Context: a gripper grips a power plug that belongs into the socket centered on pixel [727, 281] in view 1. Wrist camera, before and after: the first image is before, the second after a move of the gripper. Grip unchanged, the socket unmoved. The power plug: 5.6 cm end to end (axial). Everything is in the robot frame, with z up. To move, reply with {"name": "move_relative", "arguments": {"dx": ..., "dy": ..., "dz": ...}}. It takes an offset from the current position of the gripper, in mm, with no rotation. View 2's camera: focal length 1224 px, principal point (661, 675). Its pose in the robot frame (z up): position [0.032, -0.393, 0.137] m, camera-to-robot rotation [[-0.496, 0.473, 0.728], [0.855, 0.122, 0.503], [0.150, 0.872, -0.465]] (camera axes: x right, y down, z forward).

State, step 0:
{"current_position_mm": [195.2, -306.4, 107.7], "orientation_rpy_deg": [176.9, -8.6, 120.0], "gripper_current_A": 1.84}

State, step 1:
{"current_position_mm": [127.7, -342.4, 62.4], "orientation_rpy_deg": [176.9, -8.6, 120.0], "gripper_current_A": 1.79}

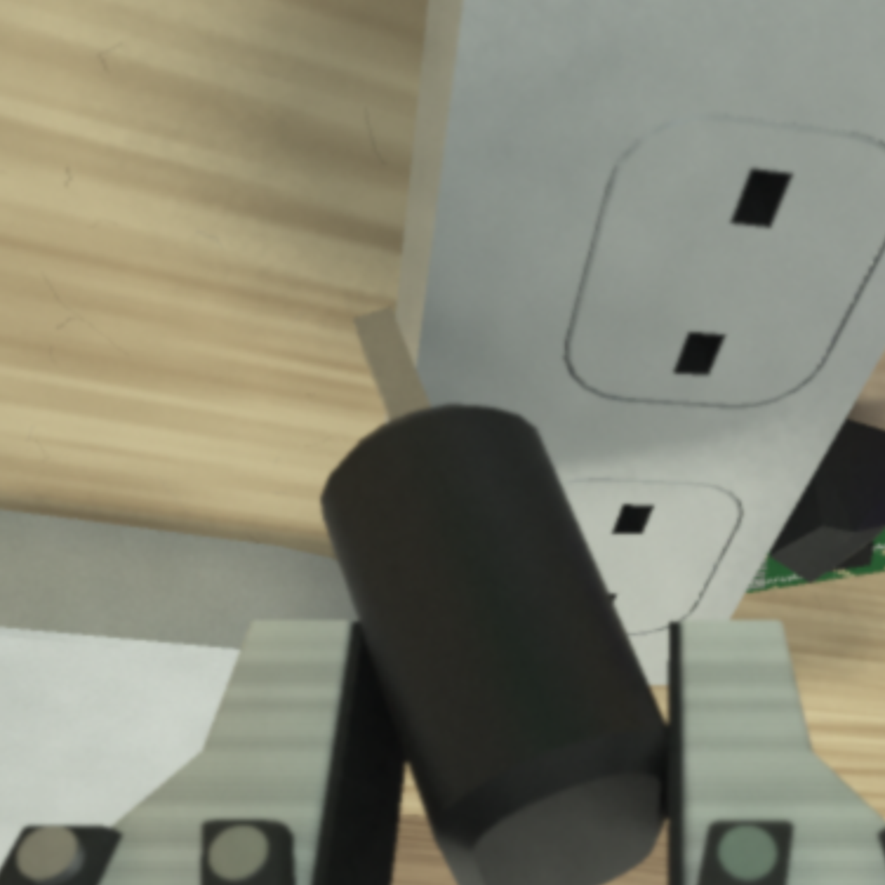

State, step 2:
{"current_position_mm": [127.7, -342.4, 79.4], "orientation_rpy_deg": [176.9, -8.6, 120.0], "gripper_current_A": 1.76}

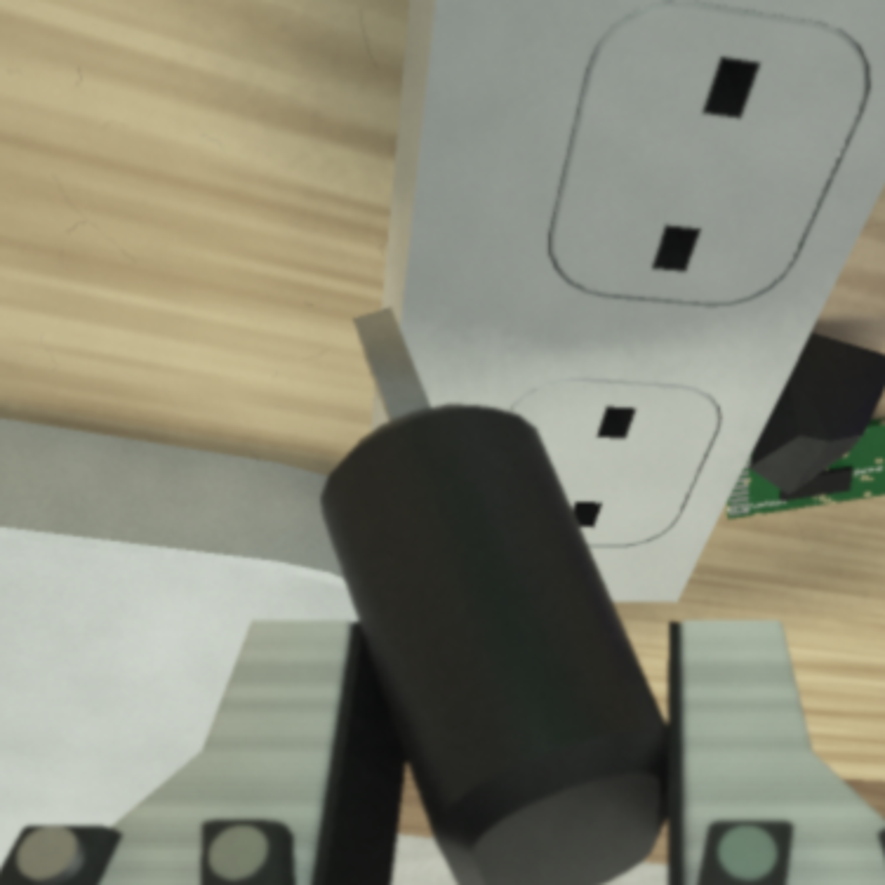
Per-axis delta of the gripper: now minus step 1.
[0.0, 0.0, 17.0]
